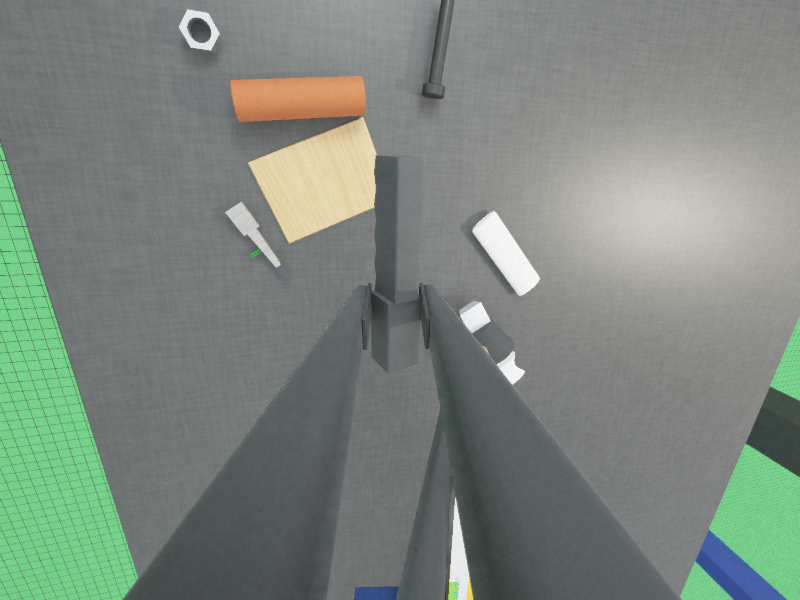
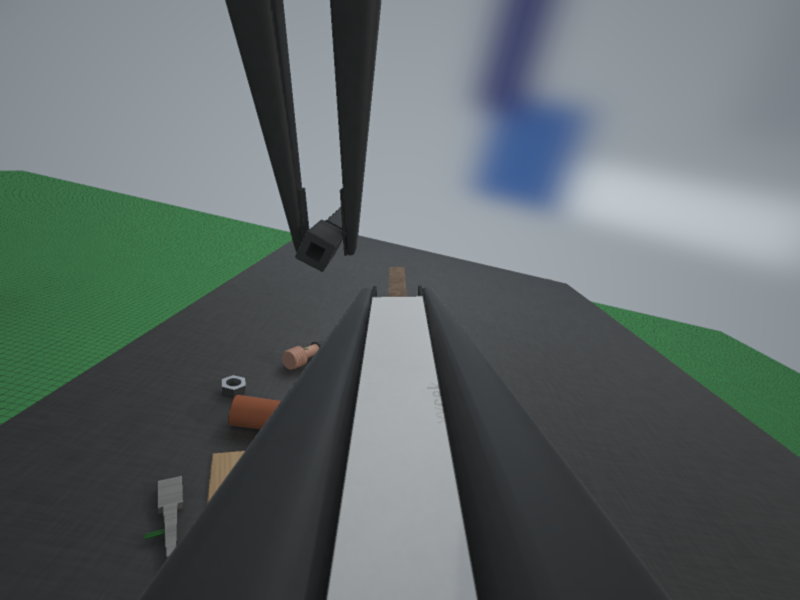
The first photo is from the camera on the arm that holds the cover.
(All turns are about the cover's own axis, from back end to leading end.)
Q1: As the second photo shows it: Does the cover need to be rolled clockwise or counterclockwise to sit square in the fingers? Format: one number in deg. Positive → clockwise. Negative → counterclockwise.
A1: -30
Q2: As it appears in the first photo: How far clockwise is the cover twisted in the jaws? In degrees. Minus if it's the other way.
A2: -30
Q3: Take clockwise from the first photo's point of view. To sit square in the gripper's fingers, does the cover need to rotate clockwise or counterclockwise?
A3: Clockwise
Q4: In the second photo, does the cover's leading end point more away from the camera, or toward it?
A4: Toward
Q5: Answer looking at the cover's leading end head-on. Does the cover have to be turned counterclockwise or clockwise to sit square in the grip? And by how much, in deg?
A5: Counterclockwise, 30°
